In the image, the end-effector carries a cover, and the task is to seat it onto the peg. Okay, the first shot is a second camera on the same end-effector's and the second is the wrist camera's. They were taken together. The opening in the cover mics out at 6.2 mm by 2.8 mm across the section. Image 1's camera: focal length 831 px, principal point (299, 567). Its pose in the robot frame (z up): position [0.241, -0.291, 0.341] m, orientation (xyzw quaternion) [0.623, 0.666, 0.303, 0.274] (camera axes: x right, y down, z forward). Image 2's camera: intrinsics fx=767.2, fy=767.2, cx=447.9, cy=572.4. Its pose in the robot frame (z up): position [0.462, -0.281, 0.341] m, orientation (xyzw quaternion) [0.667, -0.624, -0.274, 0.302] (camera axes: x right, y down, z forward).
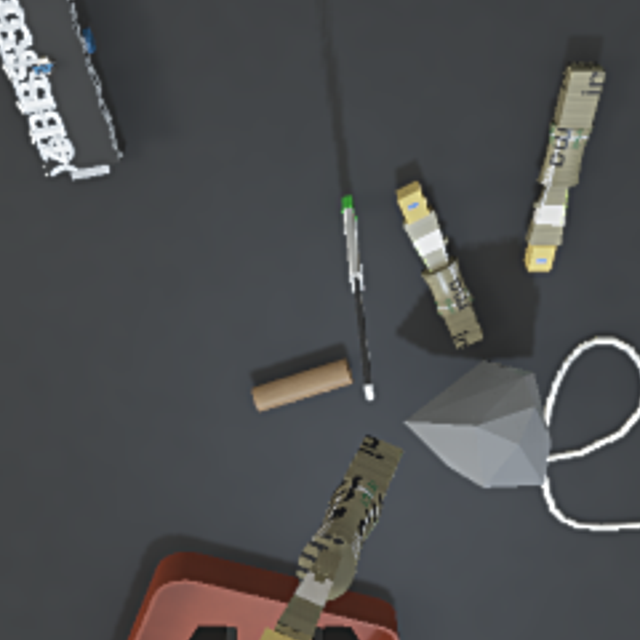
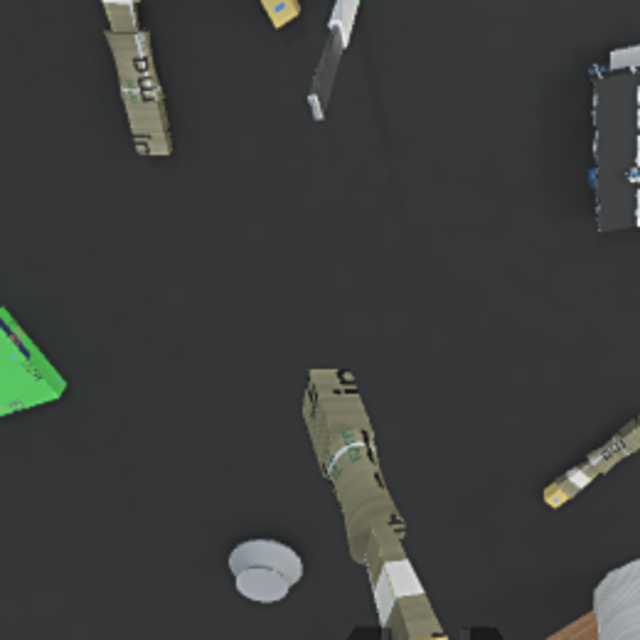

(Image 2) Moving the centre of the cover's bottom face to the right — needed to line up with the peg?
No
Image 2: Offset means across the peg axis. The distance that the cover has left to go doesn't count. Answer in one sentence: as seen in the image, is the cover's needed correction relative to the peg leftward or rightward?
Its needed correction is leftward.
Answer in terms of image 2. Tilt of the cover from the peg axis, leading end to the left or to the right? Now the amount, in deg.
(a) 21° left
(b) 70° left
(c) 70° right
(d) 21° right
a
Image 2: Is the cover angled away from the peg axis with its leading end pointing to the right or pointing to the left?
Left
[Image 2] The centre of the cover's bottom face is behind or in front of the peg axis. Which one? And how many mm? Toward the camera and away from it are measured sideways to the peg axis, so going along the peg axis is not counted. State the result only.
29.6 mm behind
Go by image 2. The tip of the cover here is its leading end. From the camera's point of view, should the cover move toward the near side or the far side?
Toward the near side.
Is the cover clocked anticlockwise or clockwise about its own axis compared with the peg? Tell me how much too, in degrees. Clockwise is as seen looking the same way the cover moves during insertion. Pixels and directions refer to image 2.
27° clockwise
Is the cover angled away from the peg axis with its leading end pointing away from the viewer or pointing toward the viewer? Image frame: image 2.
Toward
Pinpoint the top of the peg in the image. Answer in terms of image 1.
(369, 392)
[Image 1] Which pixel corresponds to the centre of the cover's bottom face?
(376, 463)
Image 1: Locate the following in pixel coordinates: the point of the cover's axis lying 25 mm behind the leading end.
(347, 523)
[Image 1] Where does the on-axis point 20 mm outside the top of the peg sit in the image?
(373, 433)
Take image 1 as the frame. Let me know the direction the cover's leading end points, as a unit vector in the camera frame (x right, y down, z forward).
[0.30, -0.57, 0.76]
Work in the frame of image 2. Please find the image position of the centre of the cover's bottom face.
(325, 390)
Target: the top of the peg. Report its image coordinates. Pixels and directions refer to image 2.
(315, 108)
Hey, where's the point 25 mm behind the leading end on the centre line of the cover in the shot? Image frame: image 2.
(355, 477)
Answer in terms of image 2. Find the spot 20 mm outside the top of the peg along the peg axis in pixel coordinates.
(306, 138)
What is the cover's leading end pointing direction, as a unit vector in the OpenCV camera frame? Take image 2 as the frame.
[-0.32, -0.82, 0.48]
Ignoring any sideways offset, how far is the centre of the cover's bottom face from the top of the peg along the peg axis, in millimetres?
71.3 mm
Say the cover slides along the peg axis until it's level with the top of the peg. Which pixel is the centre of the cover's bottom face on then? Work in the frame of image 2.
(349, 241)
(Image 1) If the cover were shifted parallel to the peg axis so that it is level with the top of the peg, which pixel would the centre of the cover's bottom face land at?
(357, 295)
